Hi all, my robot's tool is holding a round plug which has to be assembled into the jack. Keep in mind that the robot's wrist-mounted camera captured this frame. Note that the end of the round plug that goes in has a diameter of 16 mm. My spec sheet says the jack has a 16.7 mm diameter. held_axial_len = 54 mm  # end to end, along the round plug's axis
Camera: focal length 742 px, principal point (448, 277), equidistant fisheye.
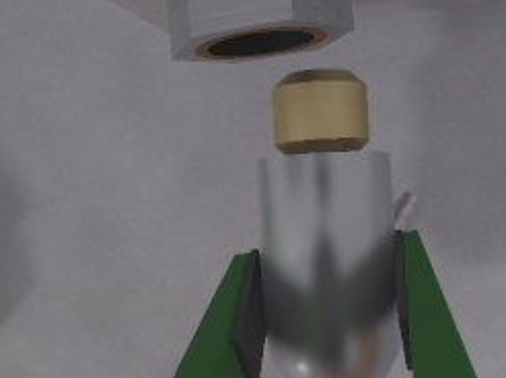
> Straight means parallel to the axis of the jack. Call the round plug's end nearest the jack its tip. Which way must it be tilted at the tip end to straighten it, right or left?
left
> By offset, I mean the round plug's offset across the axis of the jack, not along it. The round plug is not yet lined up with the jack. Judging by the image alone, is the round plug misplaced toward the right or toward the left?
Toward the right
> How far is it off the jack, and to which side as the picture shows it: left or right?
9 mm to the right
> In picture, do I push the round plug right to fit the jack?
No
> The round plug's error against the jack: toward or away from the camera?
Away
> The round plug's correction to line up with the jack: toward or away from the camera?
Toward
